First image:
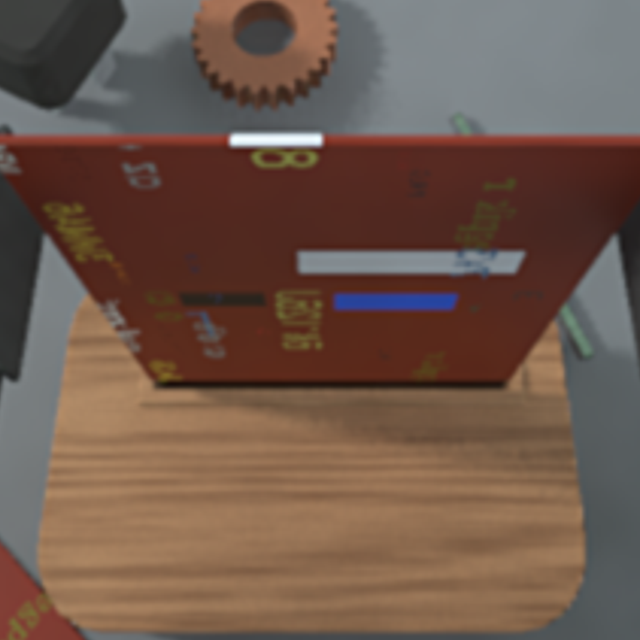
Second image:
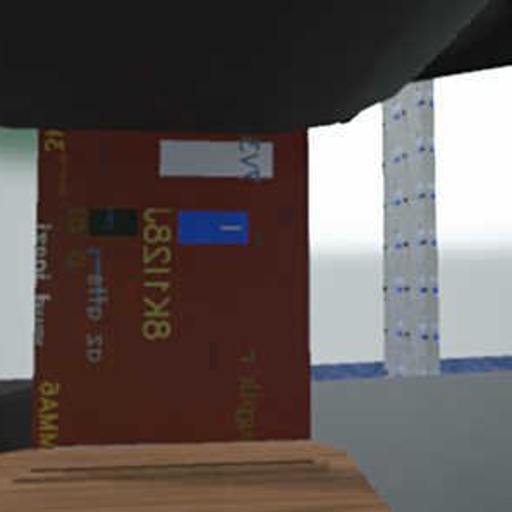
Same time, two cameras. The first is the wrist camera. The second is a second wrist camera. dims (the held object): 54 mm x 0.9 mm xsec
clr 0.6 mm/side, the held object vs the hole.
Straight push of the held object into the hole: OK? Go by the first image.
Yes. It's lined up and straight, so guide it straight in.
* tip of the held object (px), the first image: (330, 378)
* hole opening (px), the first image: (331, 382)
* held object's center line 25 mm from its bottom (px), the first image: (330, 336)
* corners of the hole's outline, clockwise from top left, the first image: (156, 375), (507, 374), (508, 389), (155, 389)
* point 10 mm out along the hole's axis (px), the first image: (331, 367)
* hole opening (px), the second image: (175, 465)
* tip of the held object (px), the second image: (174, 443)
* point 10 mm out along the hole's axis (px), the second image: (175, 414)
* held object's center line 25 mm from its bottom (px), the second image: (175, 316)
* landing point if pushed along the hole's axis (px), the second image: (174, 466)
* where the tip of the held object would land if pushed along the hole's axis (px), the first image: (330, 384)
